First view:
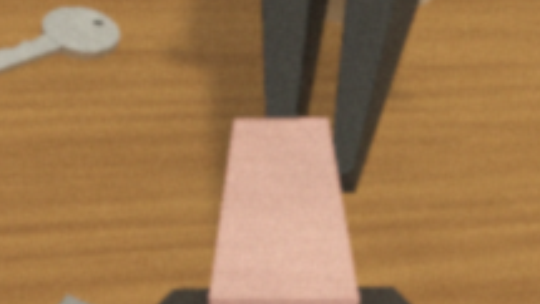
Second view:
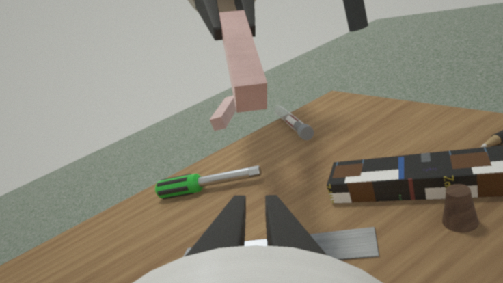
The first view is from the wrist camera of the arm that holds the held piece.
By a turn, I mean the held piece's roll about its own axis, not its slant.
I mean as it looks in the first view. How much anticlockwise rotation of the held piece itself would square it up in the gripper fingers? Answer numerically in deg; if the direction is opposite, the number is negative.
0
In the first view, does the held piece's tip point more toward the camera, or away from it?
away
